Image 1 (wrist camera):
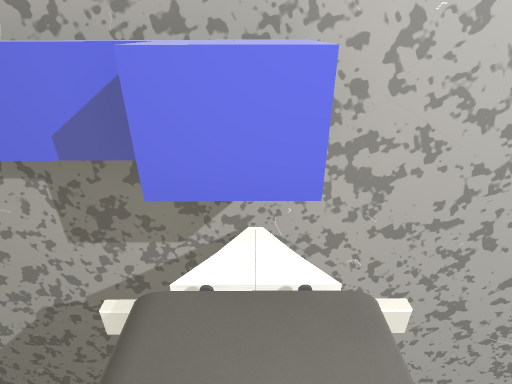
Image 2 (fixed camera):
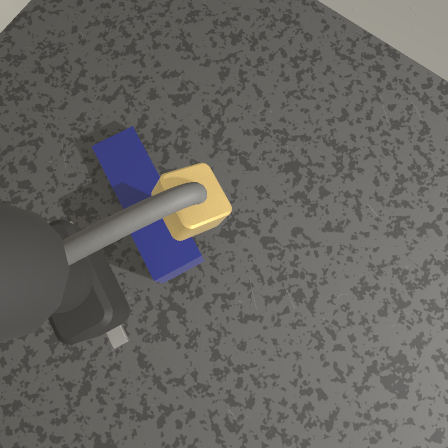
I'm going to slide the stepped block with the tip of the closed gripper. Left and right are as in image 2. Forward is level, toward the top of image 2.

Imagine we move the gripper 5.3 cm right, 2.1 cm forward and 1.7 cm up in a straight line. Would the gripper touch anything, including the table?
Yes.
